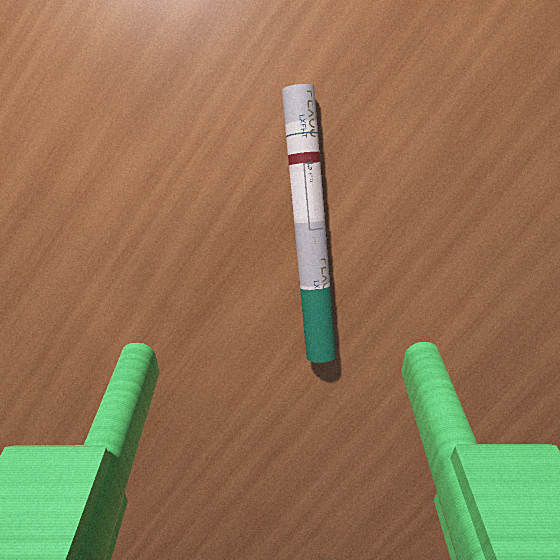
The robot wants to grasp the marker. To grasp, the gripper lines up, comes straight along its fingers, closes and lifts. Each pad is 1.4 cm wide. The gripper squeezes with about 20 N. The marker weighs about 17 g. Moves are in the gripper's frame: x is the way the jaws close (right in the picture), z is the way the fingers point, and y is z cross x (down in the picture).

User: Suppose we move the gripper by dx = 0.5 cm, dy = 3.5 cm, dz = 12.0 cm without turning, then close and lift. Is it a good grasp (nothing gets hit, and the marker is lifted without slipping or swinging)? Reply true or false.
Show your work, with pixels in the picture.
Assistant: Open fingertips: [231, 237] and [347, 237]
Their height above the table: 1.0 cm
Way in: clear.
The fingers overlap it by 0.9 cm from their tips.
Width at the pads: 1.5 cm
Once gripped, the pads press on it about 15° from head-on.
Weight: about 17 g
Center of mass: [310, 231]
The pads can hold that.
Answer: true
